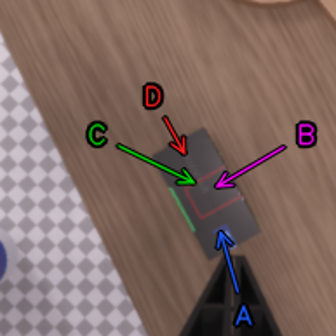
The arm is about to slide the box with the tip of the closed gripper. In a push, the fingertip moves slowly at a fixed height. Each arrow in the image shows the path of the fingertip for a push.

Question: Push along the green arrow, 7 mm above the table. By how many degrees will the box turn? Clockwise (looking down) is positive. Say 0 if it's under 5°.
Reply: 22
